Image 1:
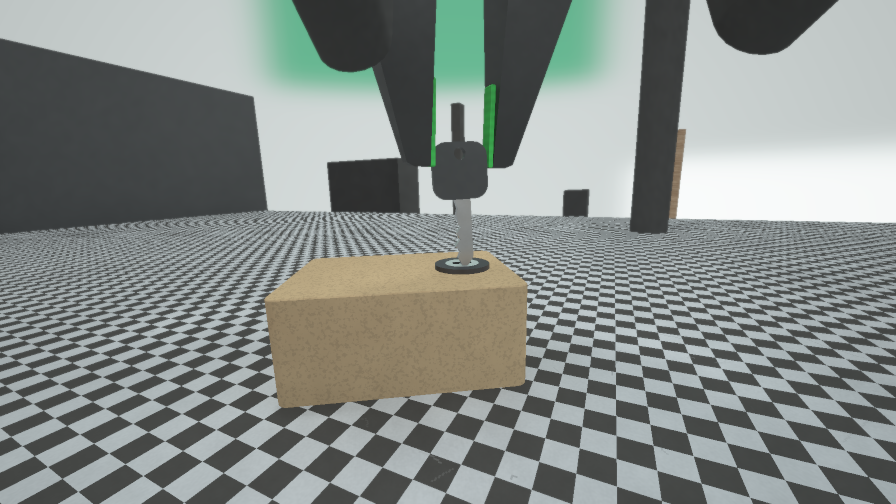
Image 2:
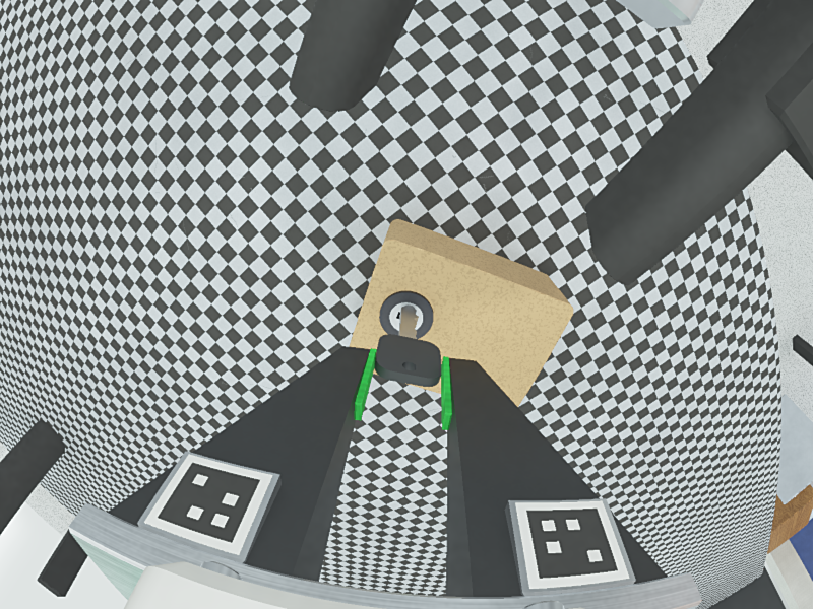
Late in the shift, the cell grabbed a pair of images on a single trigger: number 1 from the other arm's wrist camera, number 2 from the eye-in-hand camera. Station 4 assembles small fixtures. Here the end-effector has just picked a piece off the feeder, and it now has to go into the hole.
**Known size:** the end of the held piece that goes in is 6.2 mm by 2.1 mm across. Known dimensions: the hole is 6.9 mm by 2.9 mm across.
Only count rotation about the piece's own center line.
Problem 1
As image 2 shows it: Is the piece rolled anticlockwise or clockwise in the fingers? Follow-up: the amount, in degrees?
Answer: clockwise, 8 degrees
